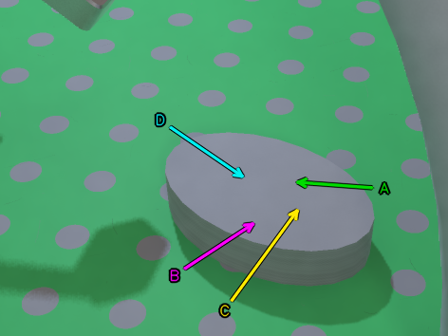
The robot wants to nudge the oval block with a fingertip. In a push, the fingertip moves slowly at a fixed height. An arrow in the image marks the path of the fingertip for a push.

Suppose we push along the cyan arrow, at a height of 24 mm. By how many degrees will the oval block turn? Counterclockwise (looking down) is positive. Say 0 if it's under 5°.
0
